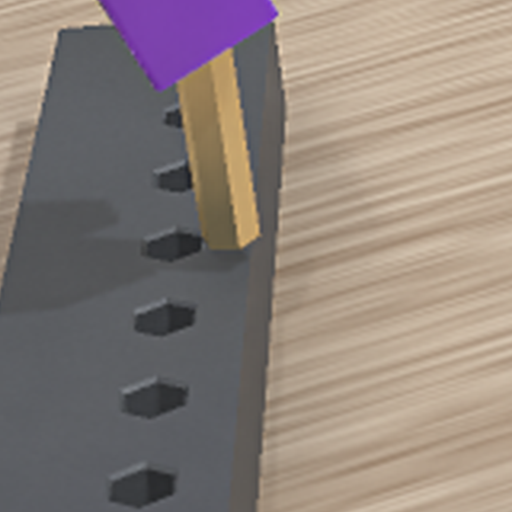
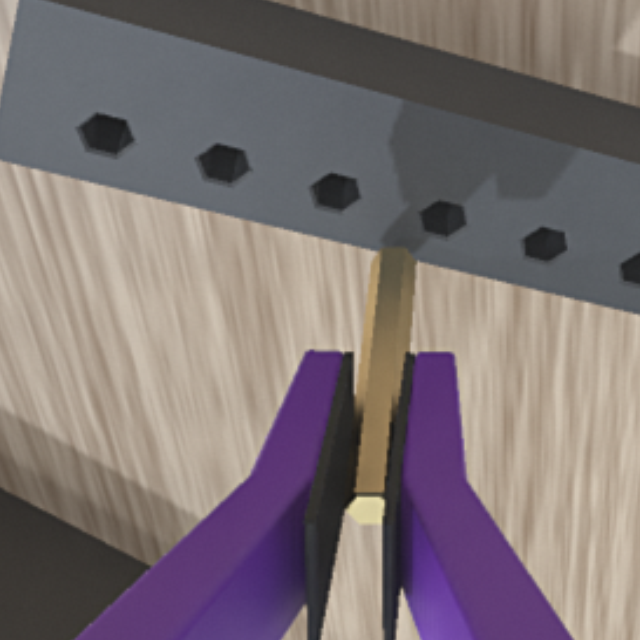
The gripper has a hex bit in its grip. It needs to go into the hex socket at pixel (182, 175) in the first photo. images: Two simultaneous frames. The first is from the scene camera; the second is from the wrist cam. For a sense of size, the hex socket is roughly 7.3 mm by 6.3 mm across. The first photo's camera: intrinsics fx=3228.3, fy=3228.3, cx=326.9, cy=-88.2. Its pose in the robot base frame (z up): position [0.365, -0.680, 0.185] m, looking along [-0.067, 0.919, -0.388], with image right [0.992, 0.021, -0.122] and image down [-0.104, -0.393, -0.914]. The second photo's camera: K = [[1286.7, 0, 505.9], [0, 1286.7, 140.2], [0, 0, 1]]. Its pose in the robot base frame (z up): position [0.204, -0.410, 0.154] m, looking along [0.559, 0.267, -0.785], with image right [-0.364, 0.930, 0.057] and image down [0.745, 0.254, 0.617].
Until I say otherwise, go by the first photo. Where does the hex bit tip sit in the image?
[231, 237]
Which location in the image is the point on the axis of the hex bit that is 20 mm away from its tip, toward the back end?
[205, 78]
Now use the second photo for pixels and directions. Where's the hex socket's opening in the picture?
[545, 246]
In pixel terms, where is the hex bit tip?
[394, 259]
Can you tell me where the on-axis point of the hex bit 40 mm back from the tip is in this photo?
[372, 484]
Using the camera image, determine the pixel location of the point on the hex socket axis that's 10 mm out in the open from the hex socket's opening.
[551, 294]
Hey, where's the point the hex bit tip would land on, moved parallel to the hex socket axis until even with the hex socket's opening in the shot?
[394, 246]
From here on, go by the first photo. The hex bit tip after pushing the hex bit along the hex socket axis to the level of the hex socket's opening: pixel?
[234, 259]
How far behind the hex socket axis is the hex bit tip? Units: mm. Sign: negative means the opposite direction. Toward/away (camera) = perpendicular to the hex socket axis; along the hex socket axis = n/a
-22
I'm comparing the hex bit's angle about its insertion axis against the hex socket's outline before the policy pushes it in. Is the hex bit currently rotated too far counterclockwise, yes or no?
Yes.
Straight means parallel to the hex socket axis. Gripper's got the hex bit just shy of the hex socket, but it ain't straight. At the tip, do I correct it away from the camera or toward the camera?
Toward
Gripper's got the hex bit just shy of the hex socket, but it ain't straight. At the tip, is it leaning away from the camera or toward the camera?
Away
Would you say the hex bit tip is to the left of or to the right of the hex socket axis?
right
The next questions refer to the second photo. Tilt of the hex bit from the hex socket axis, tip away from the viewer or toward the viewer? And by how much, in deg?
away, 1°
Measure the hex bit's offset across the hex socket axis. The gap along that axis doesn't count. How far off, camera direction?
2 mm too close to the camera.
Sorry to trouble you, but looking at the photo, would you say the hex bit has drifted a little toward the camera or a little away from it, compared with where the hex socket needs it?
toward
